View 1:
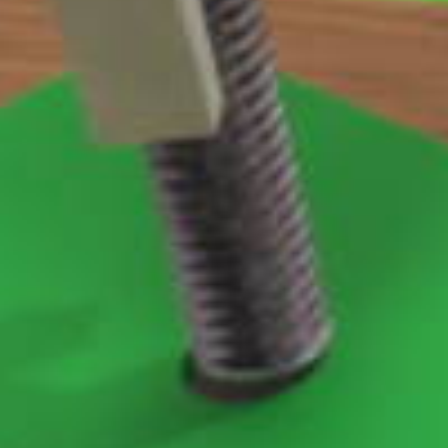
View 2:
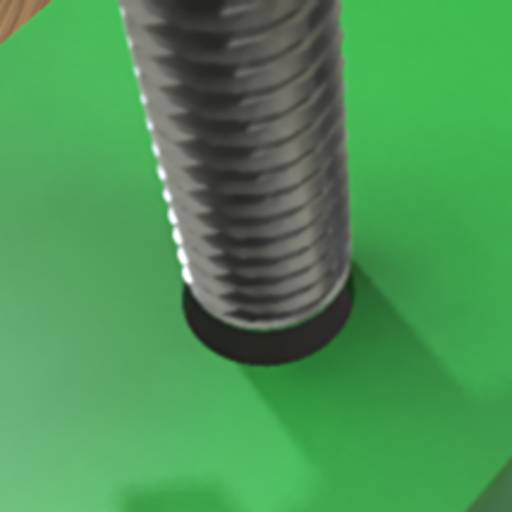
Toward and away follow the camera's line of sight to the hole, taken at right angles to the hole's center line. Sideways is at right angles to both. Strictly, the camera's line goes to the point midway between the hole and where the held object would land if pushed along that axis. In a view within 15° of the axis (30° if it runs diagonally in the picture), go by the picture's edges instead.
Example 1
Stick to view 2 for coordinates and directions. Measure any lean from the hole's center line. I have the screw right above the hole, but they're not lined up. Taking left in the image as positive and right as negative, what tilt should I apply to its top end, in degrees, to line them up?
-2°
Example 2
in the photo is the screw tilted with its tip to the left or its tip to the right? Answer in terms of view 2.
right
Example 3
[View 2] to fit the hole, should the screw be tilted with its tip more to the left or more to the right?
left
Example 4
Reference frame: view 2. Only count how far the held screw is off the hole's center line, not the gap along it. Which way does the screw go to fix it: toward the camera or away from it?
Toward the camera, 1.6 mm.
